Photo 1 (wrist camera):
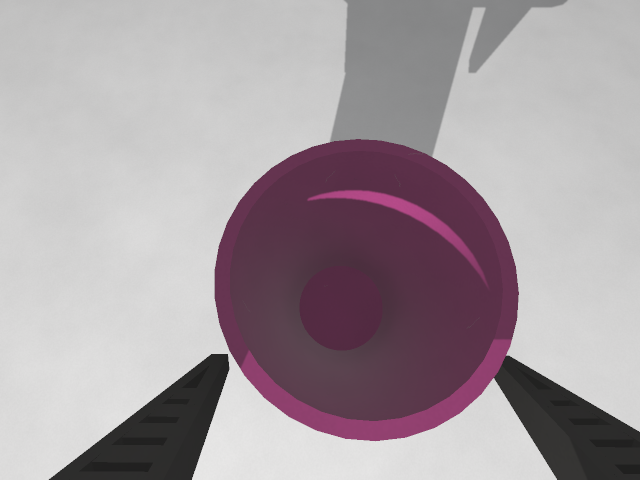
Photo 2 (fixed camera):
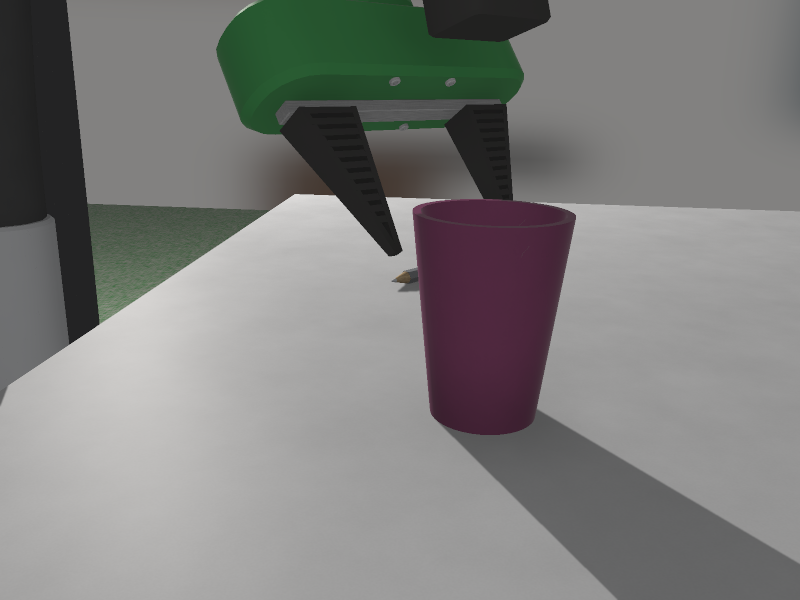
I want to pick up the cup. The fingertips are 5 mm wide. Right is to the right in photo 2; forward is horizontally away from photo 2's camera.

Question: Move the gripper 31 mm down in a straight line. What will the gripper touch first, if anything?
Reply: Nothing
